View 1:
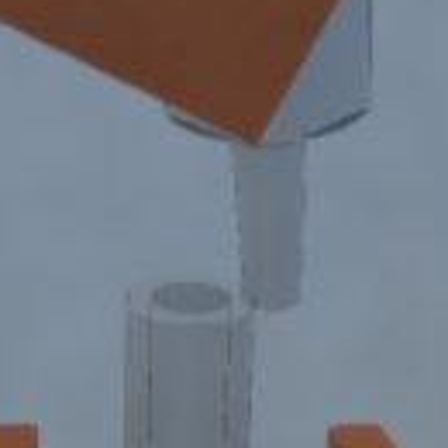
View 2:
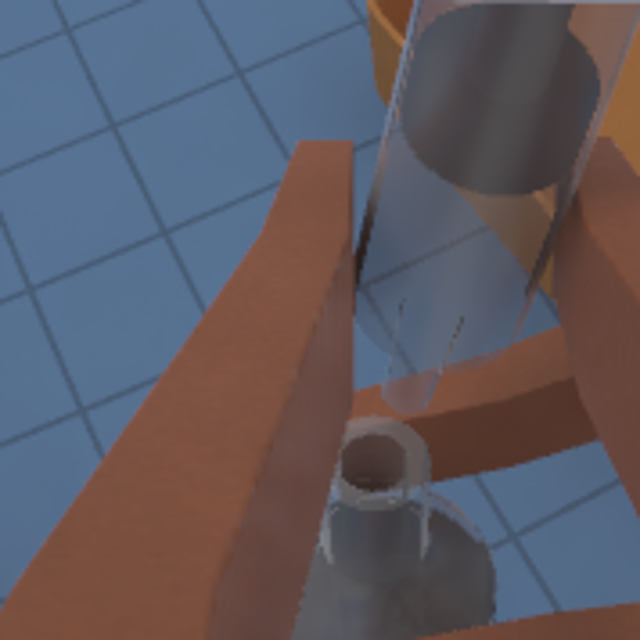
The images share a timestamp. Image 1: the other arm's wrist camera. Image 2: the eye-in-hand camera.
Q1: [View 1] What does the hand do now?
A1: Tilt the held syringe's rear end 4° right and 8° to the far side, pivoting on its leading end. Move the held syringe 7 mm left and 3 mm to the far side. Then guide it straight in.
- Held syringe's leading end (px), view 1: [272, 295]
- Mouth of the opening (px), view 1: [190, 297]
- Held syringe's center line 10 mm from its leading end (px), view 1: [269, 185]
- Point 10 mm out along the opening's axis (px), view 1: [194, 183]
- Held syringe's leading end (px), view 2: [406, 393]
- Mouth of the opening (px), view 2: [373, 462]
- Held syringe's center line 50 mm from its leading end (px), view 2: [513, 50]
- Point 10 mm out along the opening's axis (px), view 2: [373, 405]
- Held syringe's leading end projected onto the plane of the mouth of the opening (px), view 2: [406, 404]
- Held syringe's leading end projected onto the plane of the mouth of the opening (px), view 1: [271, 317]
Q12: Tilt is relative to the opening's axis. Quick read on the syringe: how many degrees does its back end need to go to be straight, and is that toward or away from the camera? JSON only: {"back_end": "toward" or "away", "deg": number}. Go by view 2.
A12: {"back_end": "away", "deg": 4}
